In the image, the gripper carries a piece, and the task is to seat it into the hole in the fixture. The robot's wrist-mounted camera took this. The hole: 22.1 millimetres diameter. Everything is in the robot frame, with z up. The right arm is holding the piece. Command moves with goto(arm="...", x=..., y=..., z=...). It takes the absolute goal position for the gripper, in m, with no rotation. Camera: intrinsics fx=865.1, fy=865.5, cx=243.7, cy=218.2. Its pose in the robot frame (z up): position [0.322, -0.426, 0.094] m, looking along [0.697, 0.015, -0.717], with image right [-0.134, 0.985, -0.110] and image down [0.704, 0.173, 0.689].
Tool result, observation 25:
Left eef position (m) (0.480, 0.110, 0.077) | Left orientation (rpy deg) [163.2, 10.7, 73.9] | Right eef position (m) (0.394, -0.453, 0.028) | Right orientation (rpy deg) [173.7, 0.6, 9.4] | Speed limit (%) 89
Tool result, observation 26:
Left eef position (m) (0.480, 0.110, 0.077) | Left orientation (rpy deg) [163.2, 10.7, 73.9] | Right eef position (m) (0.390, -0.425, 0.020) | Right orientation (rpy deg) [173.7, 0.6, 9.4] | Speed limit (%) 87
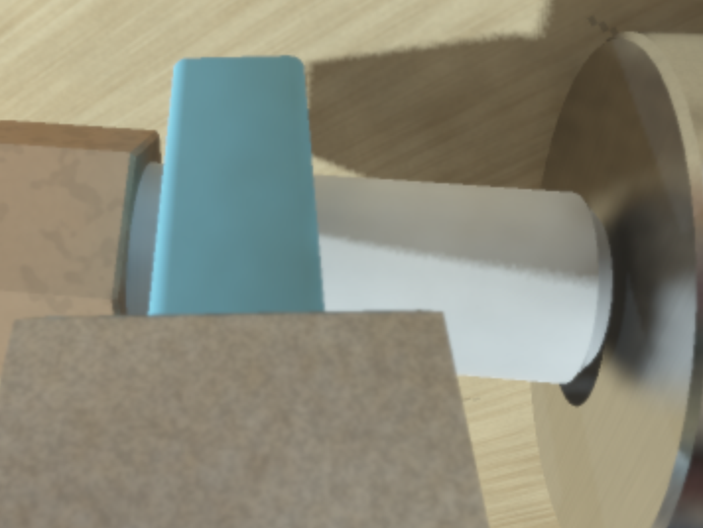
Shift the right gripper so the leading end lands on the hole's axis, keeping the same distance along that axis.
goto(arm="right", x=0.397, y=-0.424, z=0.016)
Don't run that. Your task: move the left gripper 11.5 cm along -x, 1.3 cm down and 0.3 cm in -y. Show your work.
Now at (0.480, 0.110, 0.077)
Move by (-0.115, -0.003, -0.013)
x: 0.480 - 0.115 = 0.365
y: 0.110 - 0.003 = 0.107
z: 0.077 - 0.013 = 0.064
Final answer: goto(arm="left", x=0.365, y=0.107, z=0.064)
